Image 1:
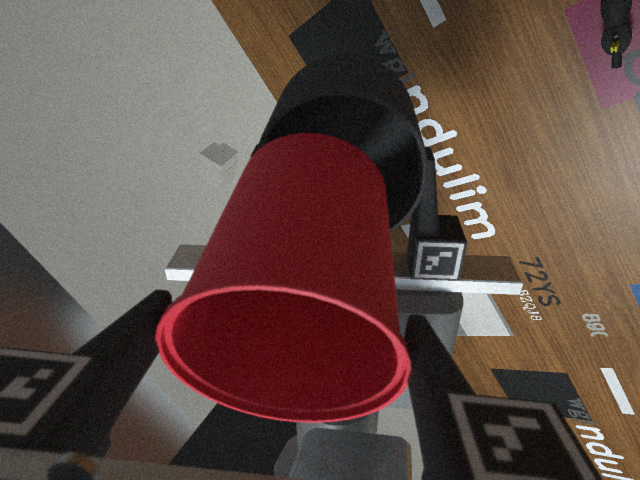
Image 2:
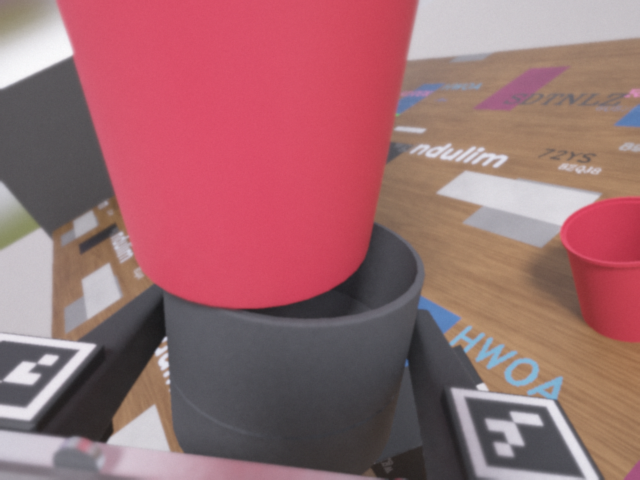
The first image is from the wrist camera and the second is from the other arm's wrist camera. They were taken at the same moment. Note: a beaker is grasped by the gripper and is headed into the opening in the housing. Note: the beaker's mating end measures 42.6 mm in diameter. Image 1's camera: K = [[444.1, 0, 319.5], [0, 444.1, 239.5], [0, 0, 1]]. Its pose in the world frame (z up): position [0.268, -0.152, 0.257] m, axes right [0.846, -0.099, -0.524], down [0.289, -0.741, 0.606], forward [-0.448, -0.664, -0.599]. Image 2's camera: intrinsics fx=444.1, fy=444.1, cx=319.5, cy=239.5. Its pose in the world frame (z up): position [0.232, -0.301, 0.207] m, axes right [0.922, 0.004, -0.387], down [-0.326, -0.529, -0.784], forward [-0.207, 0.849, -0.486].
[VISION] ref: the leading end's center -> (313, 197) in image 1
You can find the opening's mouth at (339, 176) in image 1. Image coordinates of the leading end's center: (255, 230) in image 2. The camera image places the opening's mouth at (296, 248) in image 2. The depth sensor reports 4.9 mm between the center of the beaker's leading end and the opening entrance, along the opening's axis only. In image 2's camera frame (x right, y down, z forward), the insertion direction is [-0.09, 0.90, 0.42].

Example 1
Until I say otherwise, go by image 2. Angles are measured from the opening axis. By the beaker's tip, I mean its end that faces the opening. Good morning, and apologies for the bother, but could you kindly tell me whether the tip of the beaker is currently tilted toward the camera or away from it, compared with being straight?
Away
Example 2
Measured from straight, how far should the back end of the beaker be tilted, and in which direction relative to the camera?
9°, away from the camera
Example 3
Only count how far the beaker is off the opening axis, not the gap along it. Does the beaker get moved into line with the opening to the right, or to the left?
right
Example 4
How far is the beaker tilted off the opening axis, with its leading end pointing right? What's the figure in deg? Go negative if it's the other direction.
3
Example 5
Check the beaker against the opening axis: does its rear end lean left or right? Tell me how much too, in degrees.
3° left
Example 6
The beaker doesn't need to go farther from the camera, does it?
Yes, it does.
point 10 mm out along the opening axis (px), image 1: (338, 193)
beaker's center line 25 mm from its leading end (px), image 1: (301, 259)
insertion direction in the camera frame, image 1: [0.08, -0.58, 0.81]
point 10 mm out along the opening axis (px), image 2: (300, 201)
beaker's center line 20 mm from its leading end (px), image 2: (251, 126)
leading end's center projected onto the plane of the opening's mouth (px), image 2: (254, 253)
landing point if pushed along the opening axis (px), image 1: (314, 189)
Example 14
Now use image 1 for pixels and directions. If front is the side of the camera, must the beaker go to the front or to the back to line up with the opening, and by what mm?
To the front, 5.2 mm.
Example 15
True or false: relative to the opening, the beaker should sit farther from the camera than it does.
False
